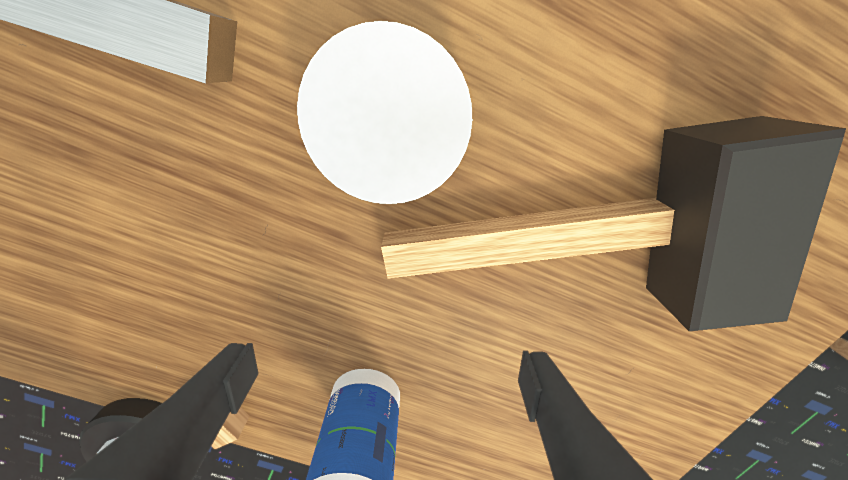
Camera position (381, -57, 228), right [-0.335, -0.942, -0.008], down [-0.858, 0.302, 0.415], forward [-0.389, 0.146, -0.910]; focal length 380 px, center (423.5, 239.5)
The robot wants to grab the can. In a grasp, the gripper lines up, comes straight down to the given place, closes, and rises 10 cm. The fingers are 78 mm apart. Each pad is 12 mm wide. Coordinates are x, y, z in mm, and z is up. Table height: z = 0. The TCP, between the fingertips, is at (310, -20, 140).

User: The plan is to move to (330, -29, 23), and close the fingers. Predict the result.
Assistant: A finger hits the can on the way in.

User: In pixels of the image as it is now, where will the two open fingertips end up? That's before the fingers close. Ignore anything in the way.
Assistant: (338, 178) and (480, 182)

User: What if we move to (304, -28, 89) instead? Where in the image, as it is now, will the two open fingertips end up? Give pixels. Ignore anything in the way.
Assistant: (329, 277) and (514, 282)

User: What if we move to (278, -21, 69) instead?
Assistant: (348, 305) and (504, 309)

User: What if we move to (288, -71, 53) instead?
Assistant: (436, 243) and (590, 248)

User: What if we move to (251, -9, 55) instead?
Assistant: (354, 334) and (492, 338)

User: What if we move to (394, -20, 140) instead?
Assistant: (51, 60) and (424, 72)

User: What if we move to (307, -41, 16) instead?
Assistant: (376, 205) and (508, 209)

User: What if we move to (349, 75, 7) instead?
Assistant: (176, 198) and (305, 202)
